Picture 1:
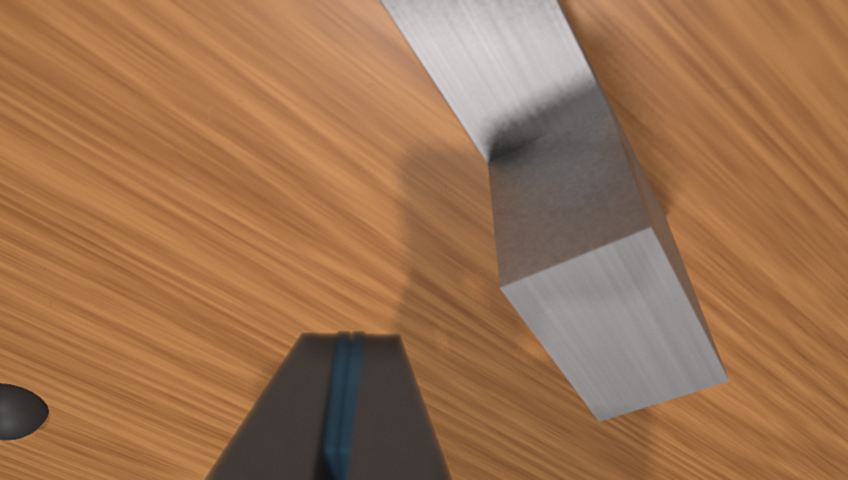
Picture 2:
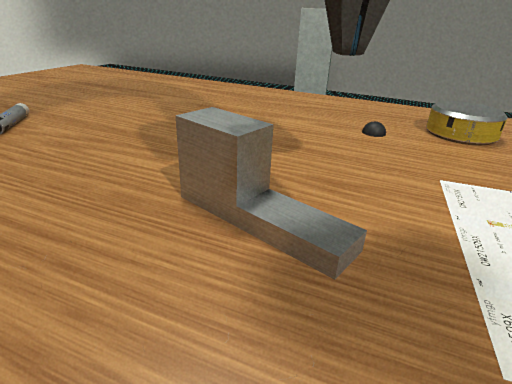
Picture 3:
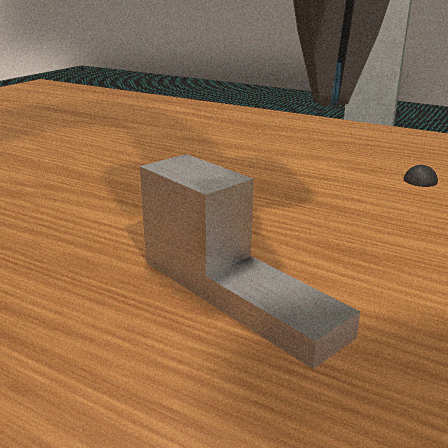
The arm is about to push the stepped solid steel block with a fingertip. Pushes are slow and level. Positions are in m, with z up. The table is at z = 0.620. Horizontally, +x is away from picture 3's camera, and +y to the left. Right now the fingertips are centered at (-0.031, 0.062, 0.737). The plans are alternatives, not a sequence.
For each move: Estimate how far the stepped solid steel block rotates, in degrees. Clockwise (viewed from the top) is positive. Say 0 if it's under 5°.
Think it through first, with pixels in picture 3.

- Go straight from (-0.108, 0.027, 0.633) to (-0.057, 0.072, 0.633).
Center of mass: (214, 242)
Path: (419, 383) to (300, 314)
Looking along the push, its line passes 0.001 m left of the center of mass.
That leaves almost no lever to turn it.
Answer: 0

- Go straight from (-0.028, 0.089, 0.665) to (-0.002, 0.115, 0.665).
Center of mass: (214, 242)
Path: (266, 233) to (218, 213)
Looking along the push, its line passes 0.003 m right of the center of mass.
That leaves almost no lever to turn it.
Answer: 0

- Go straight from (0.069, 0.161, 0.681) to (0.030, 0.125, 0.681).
Center of mass: (214, 242)
Path: (154, 150) to (204, 169)
Looking along the push, its line passes 0.018 m left of the center of mass.
Pushing on the left turns it clockwise.
Answer: 8

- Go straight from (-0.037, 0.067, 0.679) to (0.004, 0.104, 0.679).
Center of mass: (214, 242)
Path: (312, 218) to (237, 188)
Looking along the push, its line passes 0.015 m right of the center of mass.
Pushing on the right turns it counterclockwise.
Answer: -9
